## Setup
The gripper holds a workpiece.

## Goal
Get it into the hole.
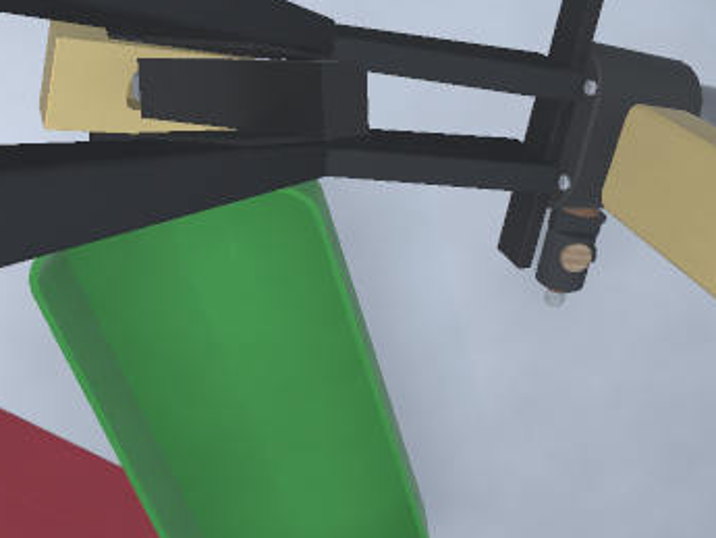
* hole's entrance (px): (141, 94)
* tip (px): (143, 85)
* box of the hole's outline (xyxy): [126, 78, 156, 110]
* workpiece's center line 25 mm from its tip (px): (202, 89)
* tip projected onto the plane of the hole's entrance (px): (142, 84)
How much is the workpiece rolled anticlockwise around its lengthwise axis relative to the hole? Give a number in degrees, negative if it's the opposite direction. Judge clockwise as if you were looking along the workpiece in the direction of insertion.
7
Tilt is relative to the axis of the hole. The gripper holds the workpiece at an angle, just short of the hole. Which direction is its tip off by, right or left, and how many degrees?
Left, 19 degrees
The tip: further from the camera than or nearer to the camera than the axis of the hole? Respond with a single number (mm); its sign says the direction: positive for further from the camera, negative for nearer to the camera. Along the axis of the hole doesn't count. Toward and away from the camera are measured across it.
-2.0
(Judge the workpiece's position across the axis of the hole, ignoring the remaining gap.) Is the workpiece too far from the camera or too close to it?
Too close to the camera, by 2.0 mm.
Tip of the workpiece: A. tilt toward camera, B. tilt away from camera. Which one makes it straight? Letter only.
A
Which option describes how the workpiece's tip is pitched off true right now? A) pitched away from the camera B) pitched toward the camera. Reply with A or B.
A
